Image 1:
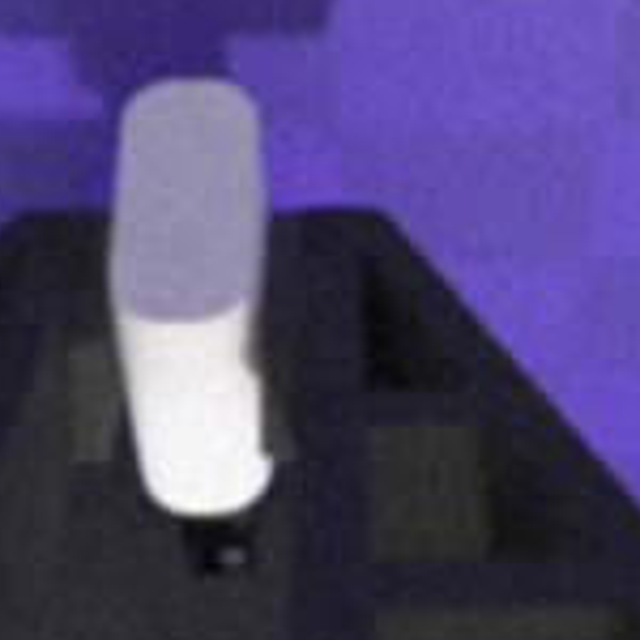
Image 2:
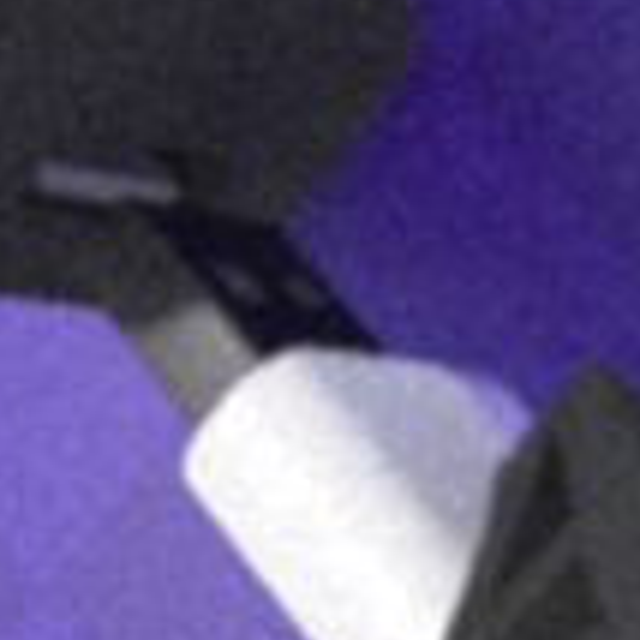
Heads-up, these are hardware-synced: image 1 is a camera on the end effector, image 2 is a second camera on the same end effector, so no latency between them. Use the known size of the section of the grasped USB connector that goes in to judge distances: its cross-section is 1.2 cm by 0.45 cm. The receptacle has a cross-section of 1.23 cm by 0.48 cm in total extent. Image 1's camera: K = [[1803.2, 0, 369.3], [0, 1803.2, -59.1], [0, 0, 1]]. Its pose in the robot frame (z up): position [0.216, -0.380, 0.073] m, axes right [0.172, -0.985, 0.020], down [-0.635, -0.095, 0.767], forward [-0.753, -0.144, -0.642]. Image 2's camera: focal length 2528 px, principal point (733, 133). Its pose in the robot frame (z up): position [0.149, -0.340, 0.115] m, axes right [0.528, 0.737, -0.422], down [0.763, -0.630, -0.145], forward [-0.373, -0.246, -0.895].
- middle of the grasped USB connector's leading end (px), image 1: (220, 470)
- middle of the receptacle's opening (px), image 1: (222, 492)
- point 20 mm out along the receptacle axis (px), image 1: (206, 364)
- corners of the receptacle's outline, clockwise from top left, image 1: (192, 412), (257, 412), (253, 576), (184, 577)
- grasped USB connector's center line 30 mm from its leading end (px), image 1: (193, 253)
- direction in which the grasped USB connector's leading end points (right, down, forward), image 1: [-0.01, 0.64, 0.77]
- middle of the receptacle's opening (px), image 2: (129, 185)
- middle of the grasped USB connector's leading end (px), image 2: (173, 240)
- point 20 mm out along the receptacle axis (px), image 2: (374, 483)
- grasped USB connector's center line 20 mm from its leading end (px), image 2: (424, 546)
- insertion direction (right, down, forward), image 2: [-0.64, -0.65, 0.41]
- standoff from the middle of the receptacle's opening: 3.8 mm
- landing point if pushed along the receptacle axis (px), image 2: (129, 186)
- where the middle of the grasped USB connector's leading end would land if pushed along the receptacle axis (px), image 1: (222, 491)
